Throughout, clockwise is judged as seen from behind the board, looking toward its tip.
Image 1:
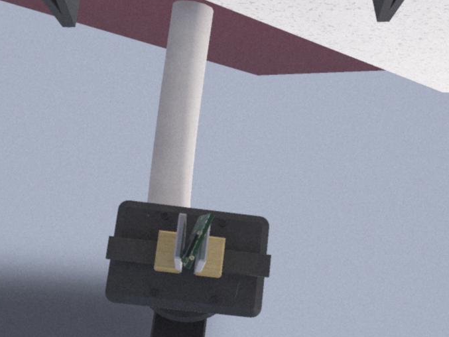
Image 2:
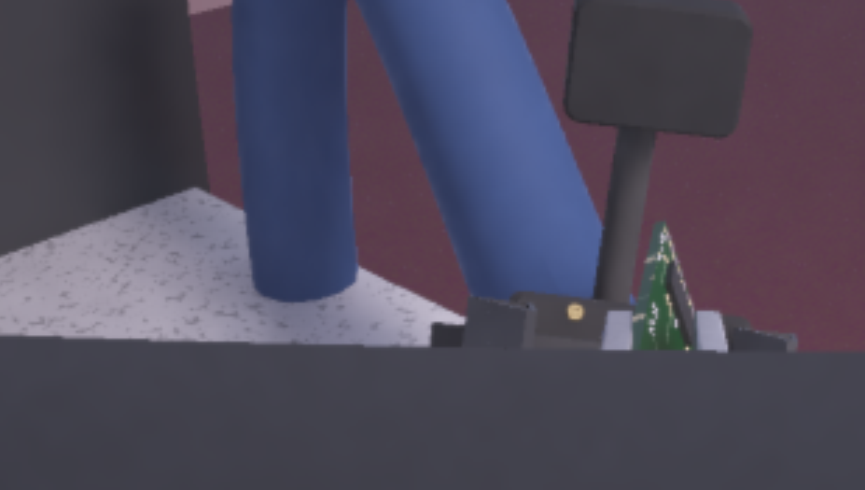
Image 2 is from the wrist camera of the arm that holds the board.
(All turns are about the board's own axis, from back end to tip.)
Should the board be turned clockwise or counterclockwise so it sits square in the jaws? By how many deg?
18.2° clockwise
